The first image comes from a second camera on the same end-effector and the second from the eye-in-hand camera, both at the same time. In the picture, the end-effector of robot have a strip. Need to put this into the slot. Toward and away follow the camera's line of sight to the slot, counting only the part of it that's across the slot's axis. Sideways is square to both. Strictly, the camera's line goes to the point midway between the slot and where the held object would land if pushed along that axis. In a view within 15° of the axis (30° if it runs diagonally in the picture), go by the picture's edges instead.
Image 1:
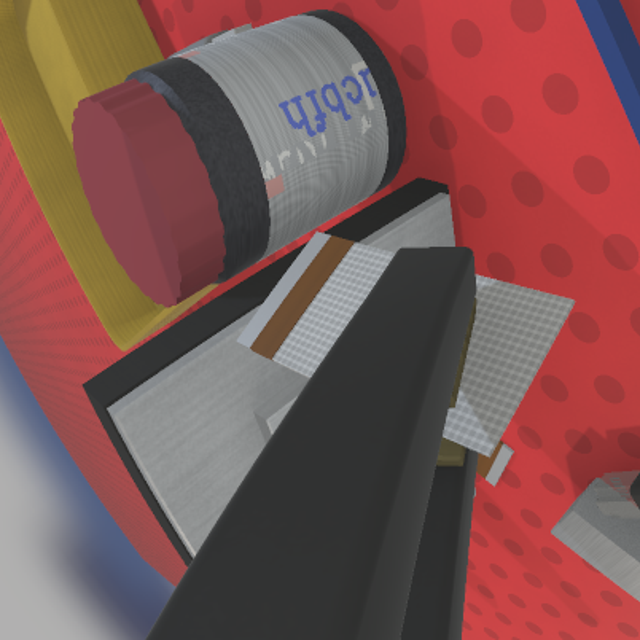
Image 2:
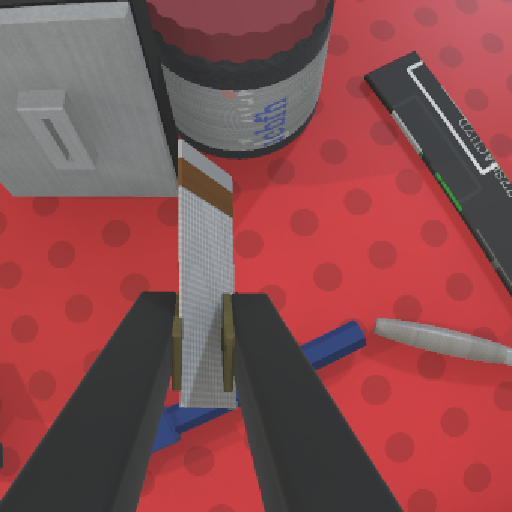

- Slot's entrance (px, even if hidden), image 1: [333, 394]
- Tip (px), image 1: [278, 286]
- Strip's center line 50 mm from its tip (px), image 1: [516, 369]
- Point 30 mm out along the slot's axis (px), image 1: [436, 449]
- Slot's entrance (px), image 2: [58, 142]
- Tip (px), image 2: [206, 159]
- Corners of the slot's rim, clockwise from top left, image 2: [40, 119], [48, 119], [74, 163], [68, 163]
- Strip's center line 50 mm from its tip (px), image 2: [210, 394]
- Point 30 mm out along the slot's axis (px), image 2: [44, 261]
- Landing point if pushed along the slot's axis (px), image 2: [208, 121]
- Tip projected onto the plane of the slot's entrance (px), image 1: [248, 272]
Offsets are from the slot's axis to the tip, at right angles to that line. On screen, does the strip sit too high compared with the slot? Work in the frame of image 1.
Yes
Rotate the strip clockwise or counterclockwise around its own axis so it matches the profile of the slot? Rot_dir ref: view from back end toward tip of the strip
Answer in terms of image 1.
Clockwise
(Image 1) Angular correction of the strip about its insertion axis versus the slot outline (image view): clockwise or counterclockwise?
clockwise
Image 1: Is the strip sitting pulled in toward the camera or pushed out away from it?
Pulled in toward the camera, 36 mm.
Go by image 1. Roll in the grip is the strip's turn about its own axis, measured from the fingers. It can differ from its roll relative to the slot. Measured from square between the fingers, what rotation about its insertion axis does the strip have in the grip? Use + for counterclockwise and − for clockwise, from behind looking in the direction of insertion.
27°
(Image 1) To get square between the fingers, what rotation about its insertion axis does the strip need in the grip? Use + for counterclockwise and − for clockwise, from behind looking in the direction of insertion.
-27°
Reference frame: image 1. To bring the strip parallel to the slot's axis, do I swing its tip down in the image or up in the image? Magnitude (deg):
Up, 3 deg
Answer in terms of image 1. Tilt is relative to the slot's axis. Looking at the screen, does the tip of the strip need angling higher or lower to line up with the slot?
Higher
